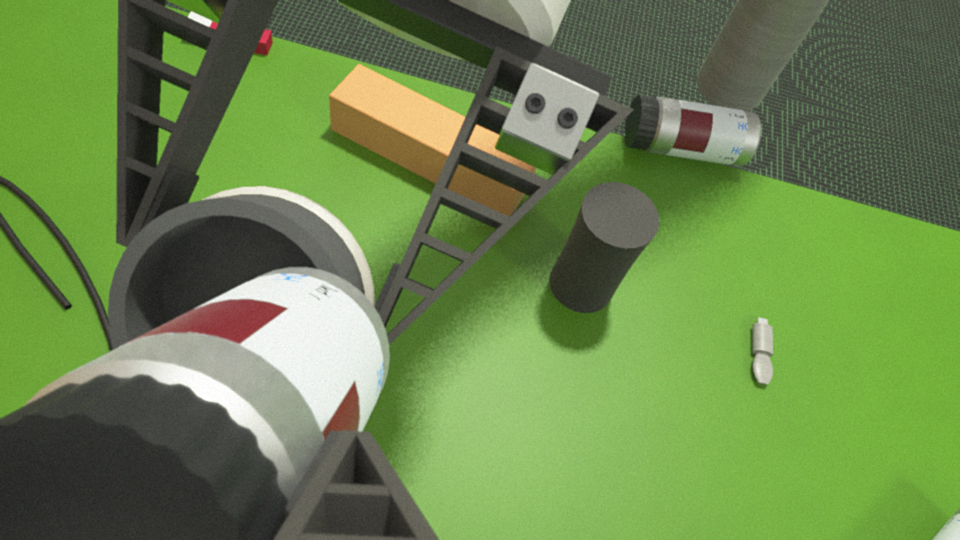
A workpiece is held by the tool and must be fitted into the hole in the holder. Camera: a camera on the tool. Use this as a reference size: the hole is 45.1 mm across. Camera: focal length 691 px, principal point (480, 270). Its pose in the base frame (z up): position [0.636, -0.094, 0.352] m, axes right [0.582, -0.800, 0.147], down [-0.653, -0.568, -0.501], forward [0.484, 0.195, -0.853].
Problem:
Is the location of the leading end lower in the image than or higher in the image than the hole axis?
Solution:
lower
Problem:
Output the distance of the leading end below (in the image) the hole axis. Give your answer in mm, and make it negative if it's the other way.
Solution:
6.6
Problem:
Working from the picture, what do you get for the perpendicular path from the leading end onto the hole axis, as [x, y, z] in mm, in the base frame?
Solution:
[-5.5, 16.5, 1.6]
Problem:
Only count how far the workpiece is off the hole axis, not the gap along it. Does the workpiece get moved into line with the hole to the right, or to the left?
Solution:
left
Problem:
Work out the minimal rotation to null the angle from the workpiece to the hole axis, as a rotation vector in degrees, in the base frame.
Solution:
[0, 0, 0]
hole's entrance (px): (228, 320)
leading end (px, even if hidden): (305, 350)
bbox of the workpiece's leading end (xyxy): [228, 275, 381, 423]
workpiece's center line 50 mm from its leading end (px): (210, 446)
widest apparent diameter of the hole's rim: 213 px
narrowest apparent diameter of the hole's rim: 198 px
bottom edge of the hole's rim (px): (234, 420)
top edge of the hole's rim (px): (222, 215)
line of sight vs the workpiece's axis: 22°
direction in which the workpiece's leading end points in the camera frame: [0.02, -0.16, 0.99]
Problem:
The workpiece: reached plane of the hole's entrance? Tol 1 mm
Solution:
yes
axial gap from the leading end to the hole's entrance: 0.2 mm
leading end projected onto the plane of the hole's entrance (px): (305, 350)
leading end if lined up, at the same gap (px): (228, 320)
